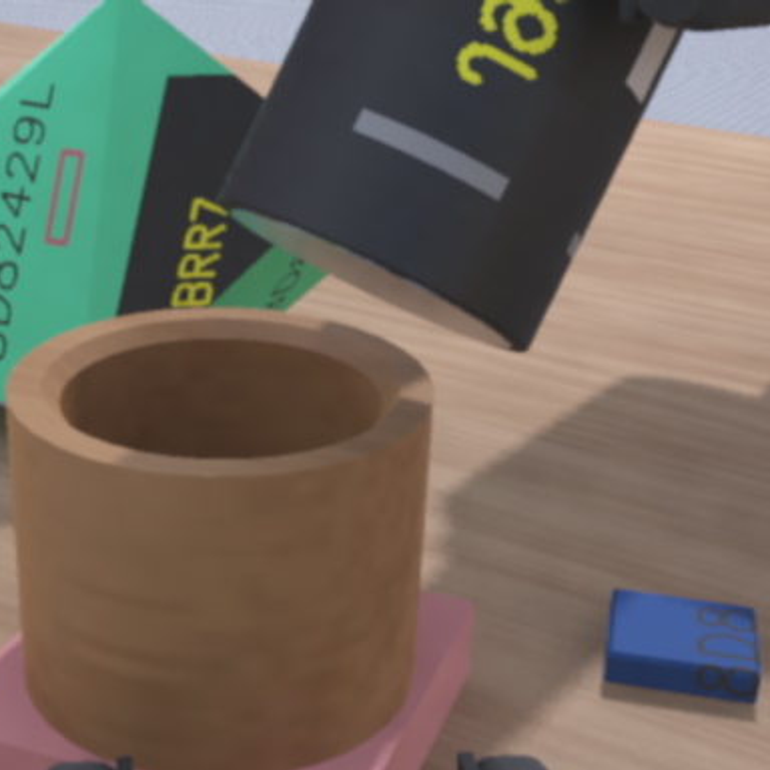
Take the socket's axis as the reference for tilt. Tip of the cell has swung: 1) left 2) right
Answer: 1
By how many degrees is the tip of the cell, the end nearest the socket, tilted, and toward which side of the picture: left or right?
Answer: 24° to the left
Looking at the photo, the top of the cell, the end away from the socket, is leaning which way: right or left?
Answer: right
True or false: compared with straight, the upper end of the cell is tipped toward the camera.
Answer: False
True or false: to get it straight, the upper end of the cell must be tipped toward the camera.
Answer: True
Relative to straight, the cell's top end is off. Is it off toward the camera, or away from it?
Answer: away
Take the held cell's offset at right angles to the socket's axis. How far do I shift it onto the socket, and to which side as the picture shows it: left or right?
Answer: 15 mm to the left
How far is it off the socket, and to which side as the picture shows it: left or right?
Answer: 15 mm to the right
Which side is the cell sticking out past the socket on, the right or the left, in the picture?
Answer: right
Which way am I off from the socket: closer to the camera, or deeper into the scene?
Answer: Closer to the camera.
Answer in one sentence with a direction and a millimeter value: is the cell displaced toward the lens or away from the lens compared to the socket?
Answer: It is displaced 10 mm toward the lens.
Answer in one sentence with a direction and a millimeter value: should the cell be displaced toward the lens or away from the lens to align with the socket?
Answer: It should be displaced 10 mm away from the lens.
